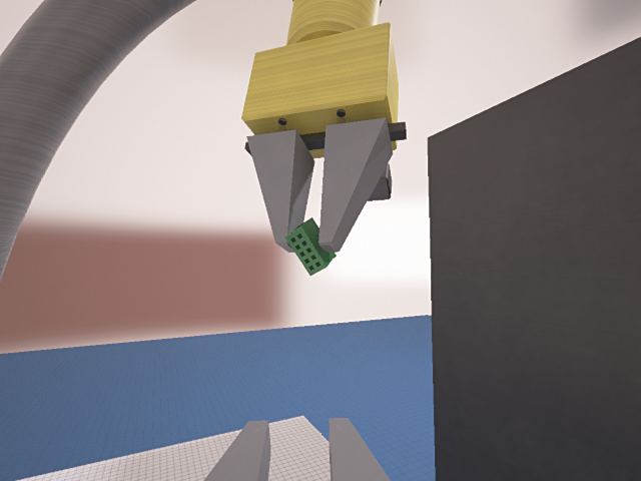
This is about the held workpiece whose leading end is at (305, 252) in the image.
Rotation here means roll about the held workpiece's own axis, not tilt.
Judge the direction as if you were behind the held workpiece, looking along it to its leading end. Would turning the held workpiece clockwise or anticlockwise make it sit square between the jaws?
anticlockwise
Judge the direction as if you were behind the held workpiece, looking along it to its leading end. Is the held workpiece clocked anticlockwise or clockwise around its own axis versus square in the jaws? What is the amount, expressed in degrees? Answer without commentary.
clockwise, 28°
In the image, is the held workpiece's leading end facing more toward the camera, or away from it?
toward
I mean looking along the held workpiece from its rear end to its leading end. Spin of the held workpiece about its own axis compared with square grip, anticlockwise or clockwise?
clockwise
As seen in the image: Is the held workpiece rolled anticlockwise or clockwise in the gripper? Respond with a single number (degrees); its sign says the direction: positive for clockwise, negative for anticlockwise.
-28
